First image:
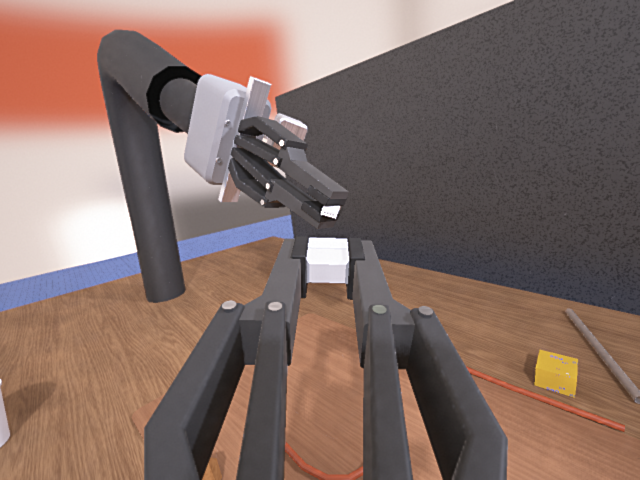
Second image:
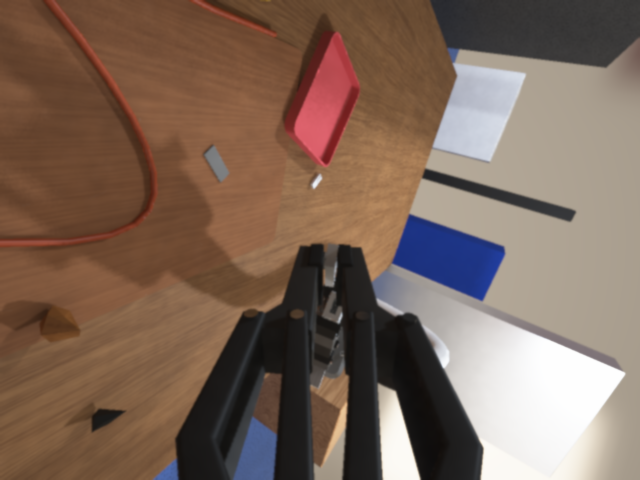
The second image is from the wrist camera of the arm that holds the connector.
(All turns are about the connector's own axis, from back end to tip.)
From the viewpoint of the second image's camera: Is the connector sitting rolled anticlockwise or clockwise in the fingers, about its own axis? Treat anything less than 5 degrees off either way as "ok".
clockwise
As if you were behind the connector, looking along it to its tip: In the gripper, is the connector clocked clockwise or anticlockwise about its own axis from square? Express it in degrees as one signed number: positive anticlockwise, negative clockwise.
-7
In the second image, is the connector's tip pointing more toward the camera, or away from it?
away
